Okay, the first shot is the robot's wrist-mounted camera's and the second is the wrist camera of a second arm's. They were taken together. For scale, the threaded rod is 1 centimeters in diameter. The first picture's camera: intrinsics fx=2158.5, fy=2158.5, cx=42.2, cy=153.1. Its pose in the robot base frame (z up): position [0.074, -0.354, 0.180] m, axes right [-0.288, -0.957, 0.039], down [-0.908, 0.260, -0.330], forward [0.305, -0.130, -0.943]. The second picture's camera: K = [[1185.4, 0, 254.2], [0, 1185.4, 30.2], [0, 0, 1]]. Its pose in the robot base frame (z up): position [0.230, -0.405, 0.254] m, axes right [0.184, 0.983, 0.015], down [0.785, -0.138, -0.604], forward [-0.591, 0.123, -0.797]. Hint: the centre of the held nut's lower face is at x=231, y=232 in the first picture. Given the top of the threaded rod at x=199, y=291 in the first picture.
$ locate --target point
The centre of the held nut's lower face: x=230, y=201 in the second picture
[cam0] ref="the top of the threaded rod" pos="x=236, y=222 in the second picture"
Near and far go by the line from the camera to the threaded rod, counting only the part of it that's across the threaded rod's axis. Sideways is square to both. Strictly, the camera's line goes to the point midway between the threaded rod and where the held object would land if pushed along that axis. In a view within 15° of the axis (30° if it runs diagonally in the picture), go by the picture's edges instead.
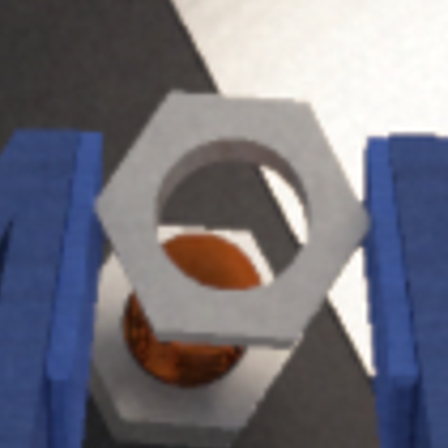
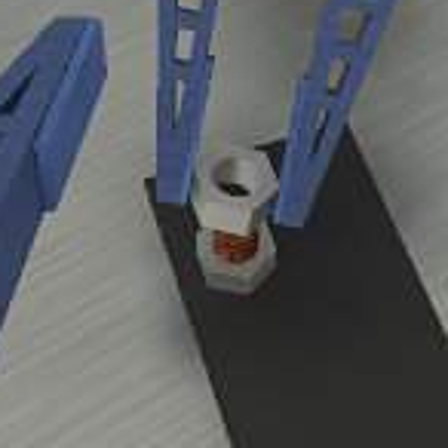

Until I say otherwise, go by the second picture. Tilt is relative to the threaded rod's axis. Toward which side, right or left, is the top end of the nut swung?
right
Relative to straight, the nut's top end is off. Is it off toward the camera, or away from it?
away
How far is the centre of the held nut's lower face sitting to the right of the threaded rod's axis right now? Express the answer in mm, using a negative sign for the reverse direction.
-1.2
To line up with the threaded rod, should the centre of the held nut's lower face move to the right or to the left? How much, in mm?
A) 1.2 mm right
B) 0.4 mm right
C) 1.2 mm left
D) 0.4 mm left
A
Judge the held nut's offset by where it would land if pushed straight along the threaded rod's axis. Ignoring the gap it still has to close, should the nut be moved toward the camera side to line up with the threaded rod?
No
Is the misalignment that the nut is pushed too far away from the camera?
No
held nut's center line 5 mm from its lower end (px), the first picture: x=231, y=221
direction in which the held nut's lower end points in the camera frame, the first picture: [0.08, 0.18, 0.98]
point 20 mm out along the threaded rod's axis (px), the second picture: x=236, y=175
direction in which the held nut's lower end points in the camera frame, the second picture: [-0.15, 0.70, 0.69]
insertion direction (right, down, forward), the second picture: [-0.02, 0.60, 0.80]
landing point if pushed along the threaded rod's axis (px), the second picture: x=230, y=226
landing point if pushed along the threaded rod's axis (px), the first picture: x=213, y=275
